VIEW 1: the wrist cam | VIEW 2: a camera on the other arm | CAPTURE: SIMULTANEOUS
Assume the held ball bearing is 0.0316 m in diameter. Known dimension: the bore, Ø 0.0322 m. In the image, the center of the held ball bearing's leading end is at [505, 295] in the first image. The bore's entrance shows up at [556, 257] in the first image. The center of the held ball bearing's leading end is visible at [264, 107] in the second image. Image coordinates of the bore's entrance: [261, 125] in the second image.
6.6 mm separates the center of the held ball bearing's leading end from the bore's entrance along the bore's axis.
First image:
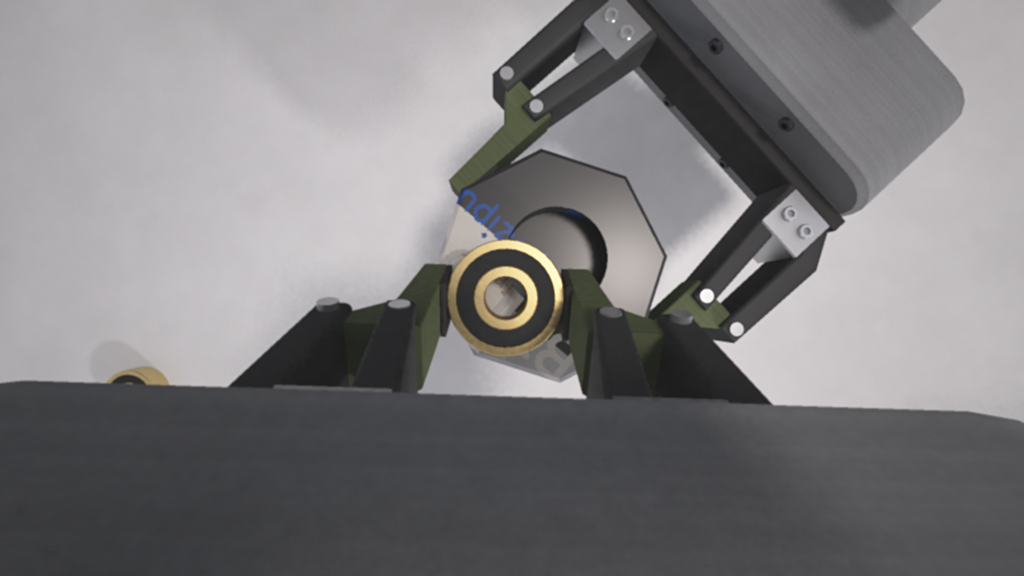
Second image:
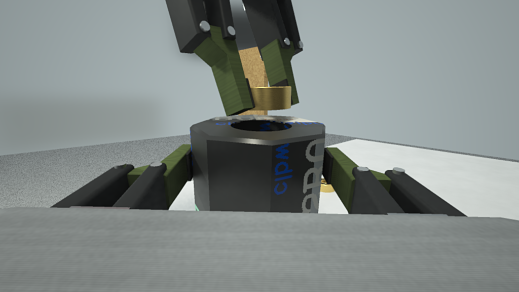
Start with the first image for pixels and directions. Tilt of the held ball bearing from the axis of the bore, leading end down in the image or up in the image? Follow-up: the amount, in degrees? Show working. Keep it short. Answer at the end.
Leading end at [505, 295]
10 mm back along its center line: [505, 297]
If it were straight, that would be at [505, 296]
The difference has a component of 1.6 px down in the image
At about 3.65 px/mm, that's 1.6 / 3.65 = 0.4 mm
Its tail end leans asin(0.4 / 10) = 2° that way, so its leading end points up in the image
Answer: 2° up
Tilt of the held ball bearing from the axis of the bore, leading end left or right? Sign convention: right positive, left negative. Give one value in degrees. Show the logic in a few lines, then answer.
Leading end at [505, 295]
10 mm back along its center line: [505, 297]
If it were straight, that would be at [505, 296]
The difference has a component of 0.0 px left
At about 3.65 px/mm, that's 0.0 / 3.65 = 0.0 mm
Its tail end leans asin(0.0 / 10) = 0° that way
Answer: 0
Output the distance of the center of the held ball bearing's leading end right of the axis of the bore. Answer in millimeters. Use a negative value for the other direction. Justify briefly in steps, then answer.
Leading end at [505, 295], bore at [556, 257]
Gap along the axis ≈ 6.6 mm
Pushed straight in, it lands at [505, 295]
Its miss has a component of 50.6 px left
Scale that way ≈ 3.22 px/mm
Offset = 50.6 / 3.22 = 15.7 mm
Answer: -15.7
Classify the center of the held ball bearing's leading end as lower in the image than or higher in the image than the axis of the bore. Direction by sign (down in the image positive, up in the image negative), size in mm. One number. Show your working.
Leading end at [505, 295], bore at [556, 257]
Gap along the axis ≈ 6.6 mm
Pushed straight in, it lands at [505, 295]
Its miss has a component of 37.9 px down in the image
Scale that way ≈ 3.22 px/mm
Offset = 37.9 / 3.22 = 11.8 mm
Answer: 11.8
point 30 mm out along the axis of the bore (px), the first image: [569, 248]
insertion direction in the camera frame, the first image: [-0.01, 0.01, 1.00]
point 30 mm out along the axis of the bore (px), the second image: [262, 64]
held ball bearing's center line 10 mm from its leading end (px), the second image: [264, 90]
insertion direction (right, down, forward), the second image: [-0.01, 0.96, 0.27]
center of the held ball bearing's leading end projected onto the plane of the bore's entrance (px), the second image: [264, 118]
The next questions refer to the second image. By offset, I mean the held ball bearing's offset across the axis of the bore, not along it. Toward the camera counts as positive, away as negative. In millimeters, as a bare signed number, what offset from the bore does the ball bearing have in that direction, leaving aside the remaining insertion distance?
-19.5
